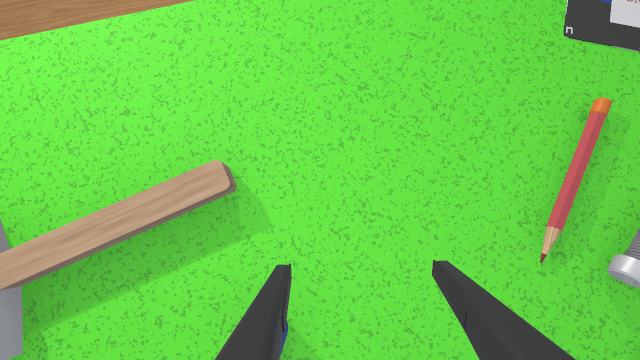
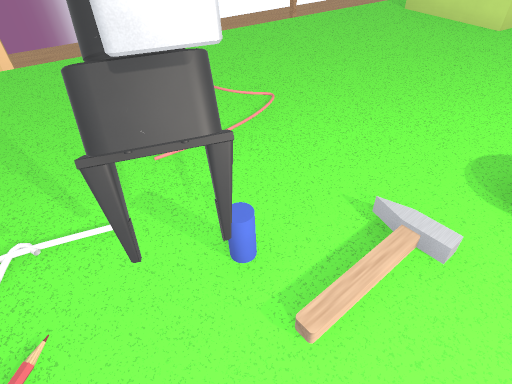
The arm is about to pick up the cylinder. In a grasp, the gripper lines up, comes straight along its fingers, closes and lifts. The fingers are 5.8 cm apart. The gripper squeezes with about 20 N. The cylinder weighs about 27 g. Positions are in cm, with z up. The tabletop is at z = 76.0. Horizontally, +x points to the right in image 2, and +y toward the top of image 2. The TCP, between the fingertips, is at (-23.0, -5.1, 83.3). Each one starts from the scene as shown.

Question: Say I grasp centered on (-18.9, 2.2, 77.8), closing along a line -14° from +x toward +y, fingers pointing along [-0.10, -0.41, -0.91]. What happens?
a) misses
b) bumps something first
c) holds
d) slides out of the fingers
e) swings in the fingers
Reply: a

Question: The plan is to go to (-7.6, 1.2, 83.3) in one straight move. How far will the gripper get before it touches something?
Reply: All the way

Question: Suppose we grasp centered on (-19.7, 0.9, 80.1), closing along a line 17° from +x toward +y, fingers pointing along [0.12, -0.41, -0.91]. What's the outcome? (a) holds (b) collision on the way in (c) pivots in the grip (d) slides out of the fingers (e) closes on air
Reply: a

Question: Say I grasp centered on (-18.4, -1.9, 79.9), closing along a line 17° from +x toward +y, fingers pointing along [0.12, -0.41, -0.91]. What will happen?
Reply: It slips out as the fingers close.

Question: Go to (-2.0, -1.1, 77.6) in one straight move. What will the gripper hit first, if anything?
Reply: The hammer

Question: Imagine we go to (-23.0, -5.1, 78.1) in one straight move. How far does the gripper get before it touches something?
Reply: All the way

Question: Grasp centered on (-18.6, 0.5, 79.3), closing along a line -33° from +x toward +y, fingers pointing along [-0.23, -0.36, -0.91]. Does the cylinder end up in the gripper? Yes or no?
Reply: Yes

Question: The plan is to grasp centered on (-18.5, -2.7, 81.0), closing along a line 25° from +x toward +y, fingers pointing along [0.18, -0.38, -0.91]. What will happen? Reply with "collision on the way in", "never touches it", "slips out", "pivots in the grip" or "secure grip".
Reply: never touches it

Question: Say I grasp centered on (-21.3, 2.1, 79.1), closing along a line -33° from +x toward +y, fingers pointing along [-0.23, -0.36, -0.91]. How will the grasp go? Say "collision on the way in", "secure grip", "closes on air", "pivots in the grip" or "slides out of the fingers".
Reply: collision on the way in
